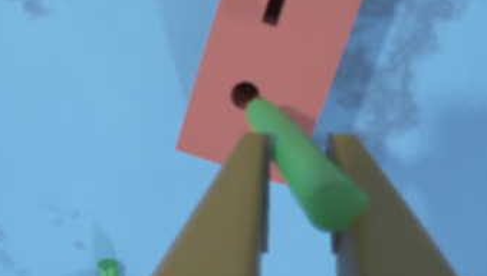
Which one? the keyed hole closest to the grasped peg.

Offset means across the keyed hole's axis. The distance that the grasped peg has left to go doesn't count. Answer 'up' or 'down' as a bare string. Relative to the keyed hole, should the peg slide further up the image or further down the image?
up
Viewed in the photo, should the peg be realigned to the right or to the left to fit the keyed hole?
Left
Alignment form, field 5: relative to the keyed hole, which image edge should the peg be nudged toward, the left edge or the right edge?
Left edge
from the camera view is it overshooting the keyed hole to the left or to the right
to the right
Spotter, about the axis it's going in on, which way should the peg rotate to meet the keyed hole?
Clockwise
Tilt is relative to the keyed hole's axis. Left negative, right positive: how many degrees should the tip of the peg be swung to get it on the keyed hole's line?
11.4°
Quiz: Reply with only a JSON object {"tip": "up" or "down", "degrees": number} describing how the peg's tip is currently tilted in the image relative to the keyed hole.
{"tip": "down", "degrees": 3.1}
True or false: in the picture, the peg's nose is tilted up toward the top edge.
False
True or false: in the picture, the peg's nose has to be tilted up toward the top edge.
True
